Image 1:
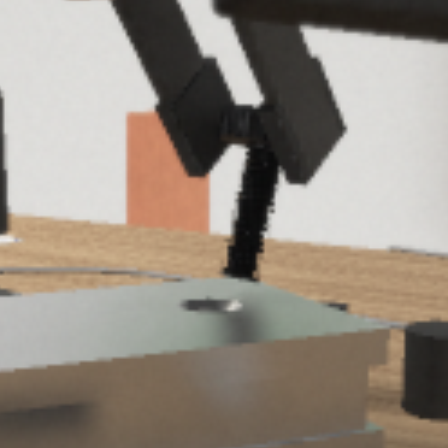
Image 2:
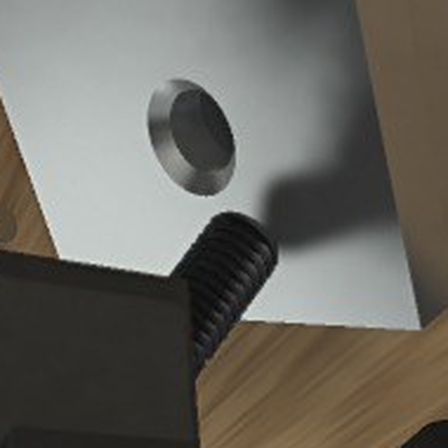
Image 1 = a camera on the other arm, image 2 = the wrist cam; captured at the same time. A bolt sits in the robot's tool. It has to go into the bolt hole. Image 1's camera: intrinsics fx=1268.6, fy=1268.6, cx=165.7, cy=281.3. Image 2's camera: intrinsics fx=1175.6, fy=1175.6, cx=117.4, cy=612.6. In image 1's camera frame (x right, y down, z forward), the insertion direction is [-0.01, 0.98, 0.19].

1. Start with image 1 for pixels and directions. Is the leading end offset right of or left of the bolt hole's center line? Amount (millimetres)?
6 mm right
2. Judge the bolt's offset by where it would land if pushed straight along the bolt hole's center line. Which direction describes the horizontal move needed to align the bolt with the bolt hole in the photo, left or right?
Left
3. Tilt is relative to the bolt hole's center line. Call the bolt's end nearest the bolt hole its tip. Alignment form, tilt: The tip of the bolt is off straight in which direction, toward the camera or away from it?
The tip is off straight by 11.1° toward the camera.
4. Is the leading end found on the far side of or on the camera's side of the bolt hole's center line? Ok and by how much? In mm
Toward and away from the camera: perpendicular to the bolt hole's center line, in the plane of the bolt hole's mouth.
13 mm to the far side
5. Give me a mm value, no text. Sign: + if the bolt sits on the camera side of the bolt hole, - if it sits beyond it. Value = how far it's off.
-13
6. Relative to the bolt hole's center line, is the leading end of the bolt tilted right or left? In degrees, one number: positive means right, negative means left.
-11.1
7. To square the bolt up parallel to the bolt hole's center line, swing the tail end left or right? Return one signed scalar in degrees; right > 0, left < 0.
-11.1
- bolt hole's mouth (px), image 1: (210, 305)
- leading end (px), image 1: (238, 279)
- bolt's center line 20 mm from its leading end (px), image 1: (256, 195)
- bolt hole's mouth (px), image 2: (190, 139)
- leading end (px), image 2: (244, 242)
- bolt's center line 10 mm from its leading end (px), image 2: (203, 299)
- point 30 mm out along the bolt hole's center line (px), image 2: (12, 247)
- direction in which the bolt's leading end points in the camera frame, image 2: [0.53, -0.78, 0.34]
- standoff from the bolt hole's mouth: 4 mm
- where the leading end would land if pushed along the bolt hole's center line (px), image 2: (263, 229)
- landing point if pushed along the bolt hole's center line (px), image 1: (238, 294)
